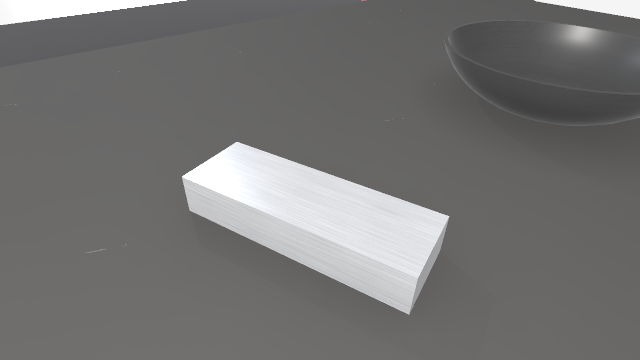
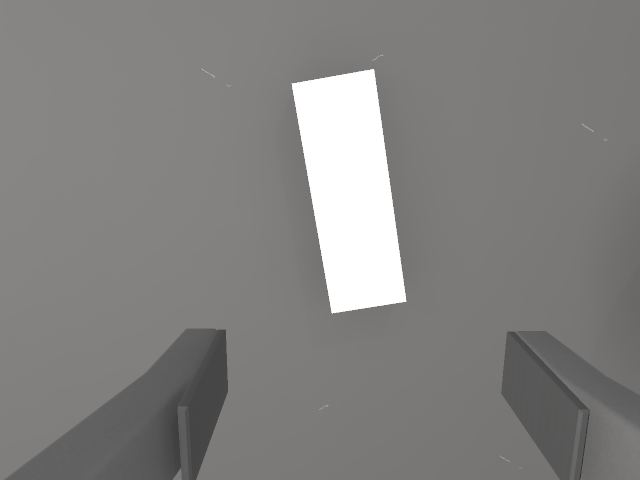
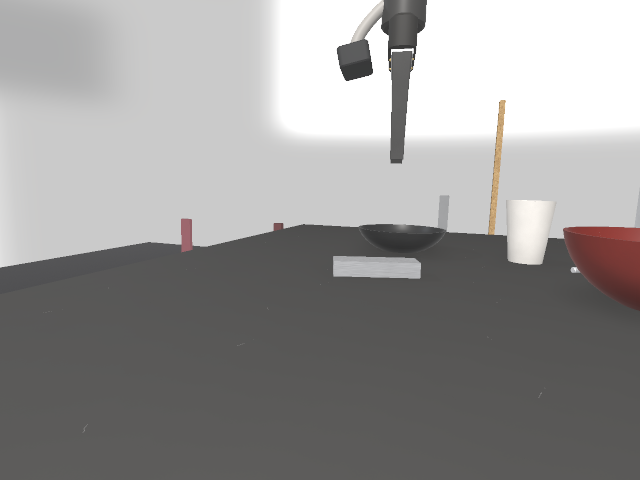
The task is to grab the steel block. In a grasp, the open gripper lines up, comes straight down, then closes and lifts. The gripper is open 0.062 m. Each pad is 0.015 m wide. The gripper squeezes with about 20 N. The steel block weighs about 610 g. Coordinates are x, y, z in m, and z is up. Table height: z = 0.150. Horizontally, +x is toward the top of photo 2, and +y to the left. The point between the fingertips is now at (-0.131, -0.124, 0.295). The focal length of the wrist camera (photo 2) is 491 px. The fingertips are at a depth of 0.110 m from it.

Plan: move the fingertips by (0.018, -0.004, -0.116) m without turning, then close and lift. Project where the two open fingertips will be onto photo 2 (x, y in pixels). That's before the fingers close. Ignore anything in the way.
(284, 205) and (422, 206)

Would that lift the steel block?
No.

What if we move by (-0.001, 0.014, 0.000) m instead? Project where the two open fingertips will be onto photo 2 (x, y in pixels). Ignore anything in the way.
(166, 363) and (441, 366)

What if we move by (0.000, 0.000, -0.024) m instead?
(244, 319) and (471, 321)
